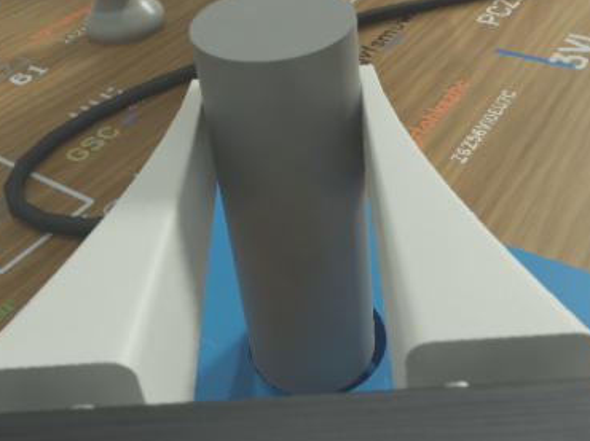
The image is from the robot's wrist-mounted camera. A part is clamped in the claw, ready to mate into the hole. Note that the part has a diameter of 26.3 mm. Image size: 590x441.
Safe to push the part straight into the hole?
Yes. It's lined up and straight, so push it straight in.
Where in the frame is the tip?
[312, 341]
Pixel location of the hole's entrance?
[316, 338]
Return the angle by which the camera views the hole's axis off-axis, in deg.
40
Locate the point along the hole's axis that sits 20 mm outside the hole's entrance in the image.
[308, 271]
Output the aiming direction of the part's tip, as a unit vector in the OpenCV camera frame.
[0.10, 0.84, 0.53]
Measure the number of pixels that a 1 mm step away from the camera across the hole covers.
3.8
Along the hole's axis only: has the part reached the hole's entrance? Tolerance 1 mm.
yes
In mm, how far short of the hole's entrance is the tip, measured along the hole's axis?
0.2 mm
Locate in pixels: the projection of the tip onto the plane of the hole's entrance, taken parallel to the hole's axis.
[312, 342]
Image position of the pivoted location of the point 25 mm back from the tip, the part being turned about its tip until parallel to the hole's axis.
[301, 256]
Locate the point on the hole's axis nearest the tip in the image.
[316, 337]
